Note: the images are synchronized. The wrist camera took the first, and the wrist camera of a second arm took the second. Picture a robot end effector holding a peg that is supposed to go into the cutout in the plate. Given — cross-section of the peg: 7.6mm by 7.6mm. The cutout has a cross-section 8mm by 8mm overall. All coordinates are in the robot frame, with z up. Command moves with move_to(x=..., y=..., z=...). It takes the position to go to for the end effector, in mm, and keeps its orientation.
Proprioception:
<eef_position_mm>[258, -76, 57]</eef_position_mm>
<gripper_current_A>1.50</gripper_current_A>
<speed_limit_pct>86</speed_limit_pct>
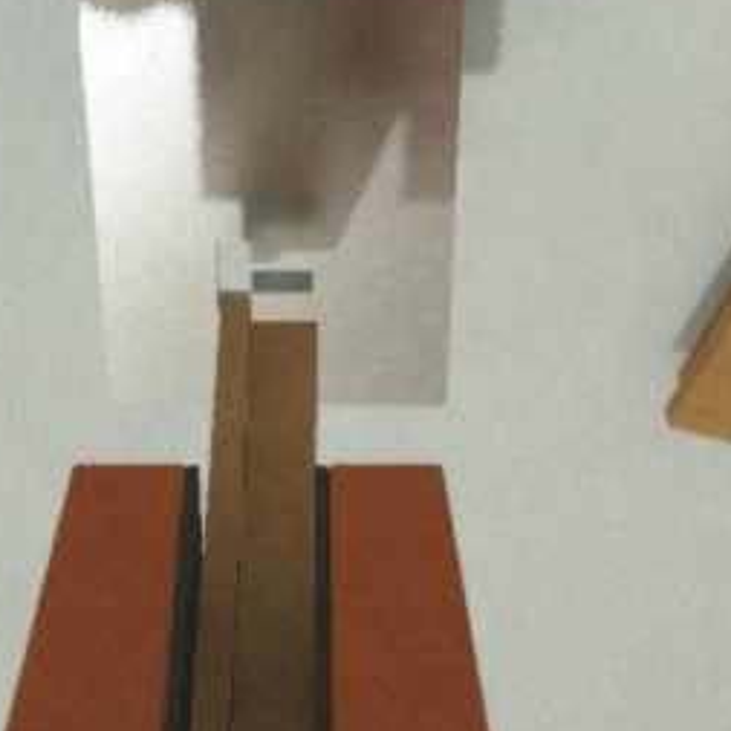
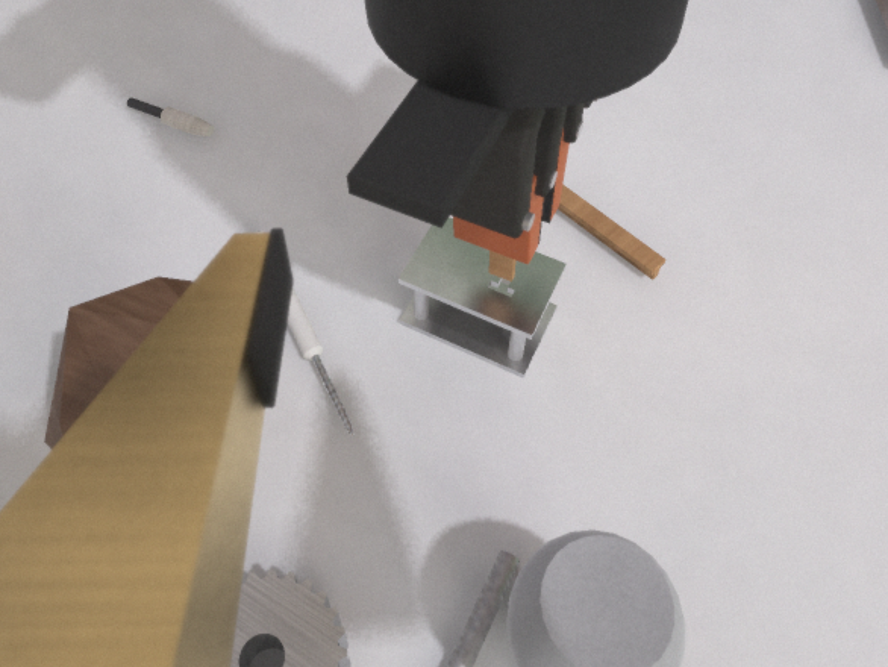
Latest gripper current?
1.50 A

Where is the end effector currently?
[258, -76, 57]
